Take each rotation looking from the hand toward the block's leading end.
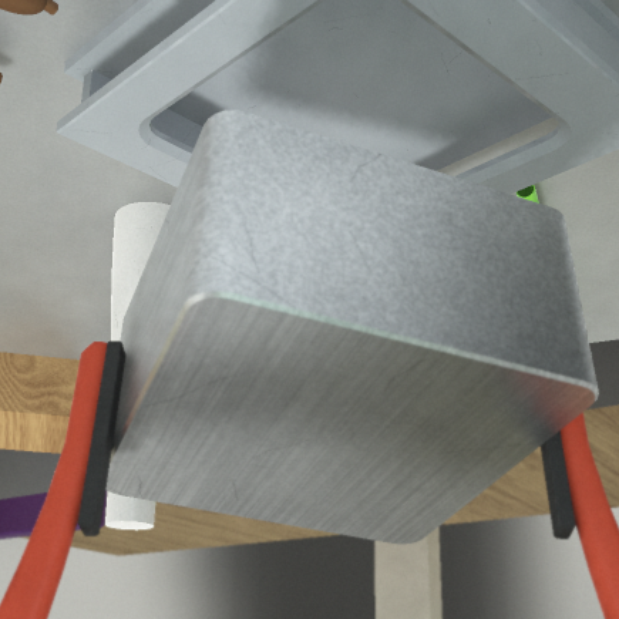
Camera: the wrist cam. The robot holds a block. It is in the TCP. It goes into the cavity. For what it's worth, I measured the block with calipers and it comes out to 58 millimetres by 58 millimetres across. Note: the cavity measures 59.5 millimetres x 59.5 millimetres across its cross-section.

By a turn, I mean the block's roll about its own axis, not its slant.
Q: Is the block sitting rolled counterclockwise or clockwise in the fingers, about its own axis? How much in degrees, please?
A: 23 degrees clockwise
